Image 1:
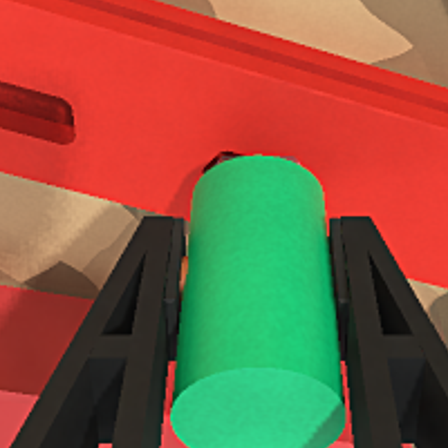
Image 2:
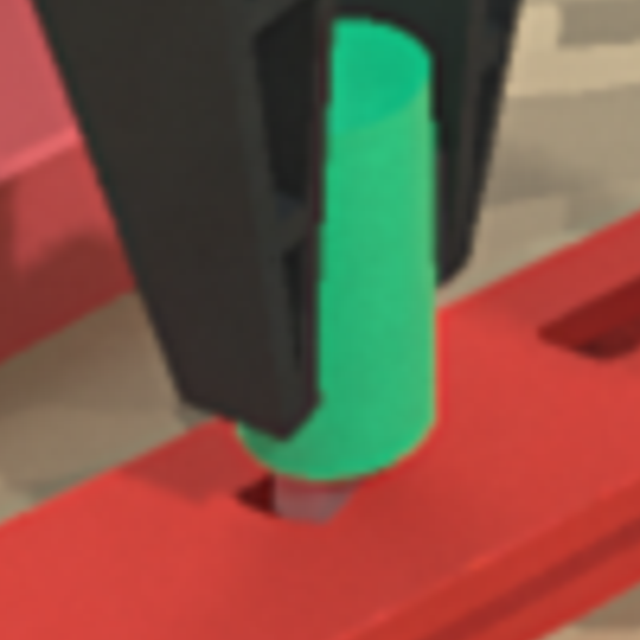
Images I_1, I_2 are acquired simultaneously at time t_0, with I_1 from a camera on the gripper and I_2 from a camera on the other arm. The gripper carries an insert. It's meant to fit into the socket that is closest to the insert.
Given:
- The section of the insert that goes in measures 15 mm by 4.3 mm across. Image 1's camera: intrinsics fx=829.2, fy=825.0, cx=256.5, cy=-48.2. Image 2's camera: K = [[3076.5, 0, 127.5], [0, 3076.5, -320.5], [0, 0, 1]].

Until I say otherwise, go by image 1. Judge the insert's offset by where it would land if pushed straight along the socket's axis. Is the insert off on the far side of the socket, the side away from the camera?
No
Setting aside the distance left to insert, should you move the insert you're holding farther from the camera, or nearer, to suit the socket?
Farther
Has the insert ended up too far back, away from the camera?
No
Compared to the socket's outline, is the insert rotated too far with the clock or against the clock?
against
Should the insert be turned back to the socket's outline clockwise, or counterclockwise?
clockwise
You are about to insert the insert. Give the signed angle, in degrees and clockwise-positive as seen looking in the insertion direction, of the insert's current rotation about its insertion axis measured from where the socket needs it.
-19°
